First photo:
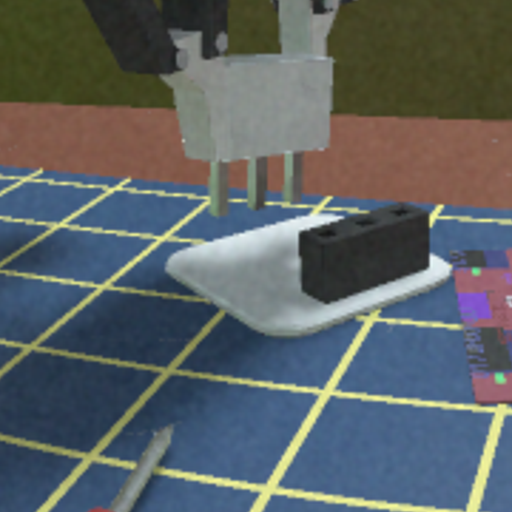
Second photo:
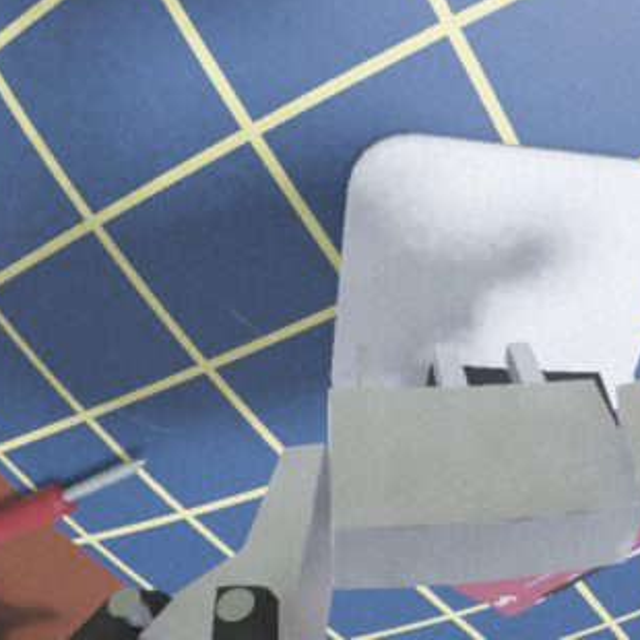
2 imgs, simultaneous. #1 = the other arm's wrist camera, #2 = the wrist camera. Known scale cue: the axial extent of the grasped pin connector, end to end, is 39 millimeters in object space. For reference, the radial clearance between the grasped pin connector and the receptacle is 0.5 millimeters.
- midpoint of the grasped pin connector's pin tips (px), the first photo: (256, 207)
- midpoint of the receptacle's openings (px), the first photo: (365, 221)
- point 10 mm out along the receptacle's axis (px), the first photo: (364, 184)
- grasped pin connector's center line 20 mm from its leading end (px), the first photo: (258, 132)
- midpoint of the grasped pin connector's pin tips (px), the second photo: (443, 352)
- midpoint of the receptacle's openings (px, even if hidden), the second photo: (524, 446)
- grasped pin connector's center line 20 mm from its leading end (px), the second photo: (466, 441)
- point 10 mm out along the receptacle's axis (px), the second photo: (533, 486)
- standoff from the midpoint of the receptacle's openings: 1.8 mm
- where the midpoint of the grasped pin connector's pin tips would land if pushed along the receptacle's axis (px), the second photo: (443, 345)
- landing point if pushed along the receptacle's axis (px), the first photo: (257, 214)
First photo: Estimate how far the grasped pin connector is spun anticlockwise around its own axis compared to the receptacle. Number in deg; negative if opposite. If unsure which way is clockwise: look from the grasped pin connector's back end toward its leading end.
3
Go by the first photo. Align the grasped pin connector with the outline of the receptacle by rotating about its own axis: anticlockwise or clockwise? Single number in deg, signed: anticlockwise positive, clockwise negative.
-3
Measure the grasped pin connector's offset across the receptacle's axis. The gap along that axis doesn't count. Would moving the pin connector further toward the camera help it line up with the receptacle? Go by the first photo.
Yes
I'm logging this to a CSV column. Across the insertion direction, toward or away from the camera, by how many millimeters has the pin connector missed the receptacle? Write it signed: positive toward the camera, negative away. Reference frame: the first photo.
-7.8
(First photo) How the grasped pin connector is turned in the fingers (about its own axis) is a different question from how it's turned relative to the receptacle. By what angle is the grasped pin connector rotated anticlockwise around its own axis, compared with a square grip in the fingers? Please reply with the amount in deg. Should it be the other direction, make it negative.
-21
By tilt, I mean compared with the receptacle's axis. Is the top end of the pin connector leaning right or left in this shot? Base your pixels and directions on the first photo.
Right.
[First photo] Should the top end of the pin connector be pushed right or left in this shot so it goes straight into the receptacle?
Left.
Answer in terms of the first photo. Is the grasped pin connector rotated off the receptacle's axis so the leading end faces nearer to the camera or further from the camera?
nearer
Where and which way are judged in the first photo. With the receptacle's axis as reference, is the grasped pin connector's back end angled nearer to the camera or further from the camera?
further
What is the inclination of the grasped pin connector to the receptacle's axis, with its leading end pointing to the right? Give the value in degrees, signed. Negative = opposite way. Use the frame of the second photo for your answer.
-5
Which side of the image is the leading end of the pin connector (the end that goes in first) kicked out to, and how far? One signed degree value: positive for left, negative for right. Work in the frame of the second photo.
5°
